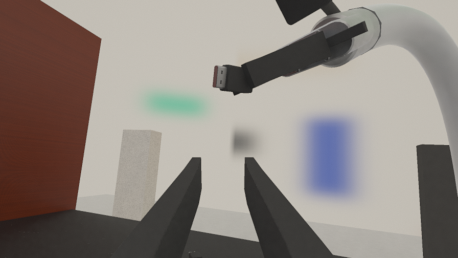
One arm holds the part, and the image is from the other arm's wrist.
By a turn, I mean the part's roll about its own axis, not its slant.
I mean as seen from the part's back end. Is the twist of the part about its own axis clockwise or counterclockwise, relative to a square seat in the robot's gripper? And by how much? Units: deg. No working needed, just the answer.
19° counterclockwise
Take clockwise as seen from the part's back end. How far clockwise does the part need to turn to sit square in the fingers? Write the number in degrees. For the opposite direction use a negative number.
19
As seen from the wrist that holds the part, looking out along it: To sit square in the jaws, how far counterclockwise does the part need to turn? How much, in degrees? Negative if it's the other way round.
-19
